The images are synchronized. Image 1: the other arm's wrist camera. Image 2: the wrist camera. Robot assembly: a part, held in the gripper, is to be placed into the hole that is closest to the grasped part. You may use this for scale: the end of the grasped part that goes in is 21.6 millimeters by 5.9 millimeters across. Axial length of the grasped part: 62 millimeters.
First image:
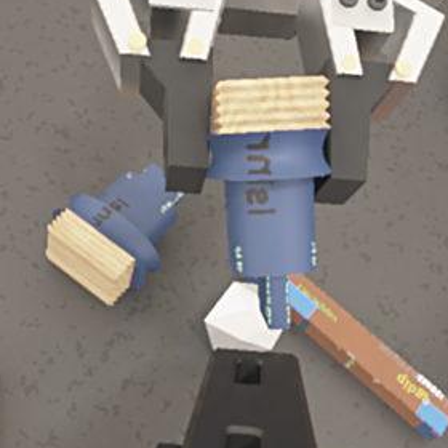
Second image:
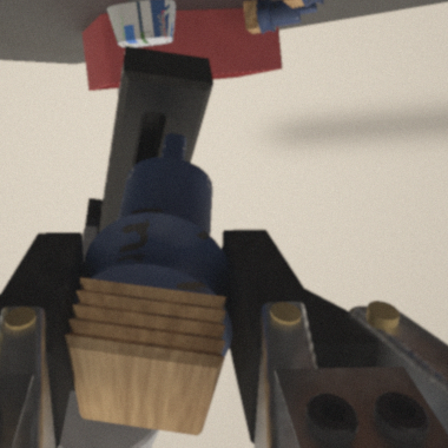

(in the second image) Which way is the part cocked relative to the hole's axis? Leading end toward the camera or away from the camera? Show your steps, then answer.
If it were straight, the part would be seen about 41° from end-on
It's seen about 45° from end-on
Its tail end leans 45 - 41 = 4° away from the camera, so its leading end points toward the camera
Final answer: toward

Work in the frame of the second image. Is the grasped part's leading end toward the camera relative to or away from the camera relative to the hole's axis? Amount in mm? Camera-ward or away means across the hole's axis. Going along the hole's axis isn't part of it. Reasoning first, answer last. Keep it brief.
The second image: leading end at (173, 161), hole at (150, 144)
The first image: leading end at (273, 318), hole at (248, 370)
Let g be the gap along the axis, d the offset away from the second image's camera, and s the offset to the right in the second image
s ≈ 6.7 mm
In the second image it looks 4.7 mm out along the axis: 0.63 g + 0.77 d - 0.03 s = 4.7
In the first image it looks 13.9 mm out along the axis: 0.96 g - 0.26 d + 0.05 s = 13.9
Solving: g = 13.0 mm, d = -4.3 mm
Final answer: toward, 4.3 mm

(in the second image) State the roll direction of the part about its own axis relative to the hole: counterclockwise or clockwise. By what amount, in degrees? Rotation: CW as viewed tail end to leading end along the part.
counterclockwise, 7°

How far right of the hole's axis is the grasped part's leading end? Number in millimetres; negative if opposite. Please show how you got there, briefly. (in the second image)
Leading end at (173, 161), hole at (150, 144)
Gap along the axis ≈ 12.9 mm
Pushed straight in, it lands at (172, 132)
Its miss has a component of 22.1 px right
Scale that way ≈ 3.31 px/mm
Offset = 22.1 / 3.31 = 6.7 mm
Final answer: +6.7
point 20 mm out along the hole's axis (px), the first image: (253, 293)
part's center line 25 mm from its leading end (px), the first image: (269, 226)
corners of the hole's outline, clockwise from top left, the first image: (237, 358), (261, 360), (261, 384), (233, 382)
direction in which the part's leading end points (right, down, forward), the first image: [0.06, 0.99, 0.11]
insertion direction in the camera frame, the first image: [-0.07, 1.00, 0.03]
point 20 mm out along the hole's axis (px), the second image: (150, 190)
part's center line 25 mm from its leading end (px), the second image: (163, 234)
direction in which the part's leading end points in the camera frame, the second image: [0.12, -0.66, 0.74]
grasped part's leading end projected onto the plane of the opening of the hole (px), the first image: (270, 366)
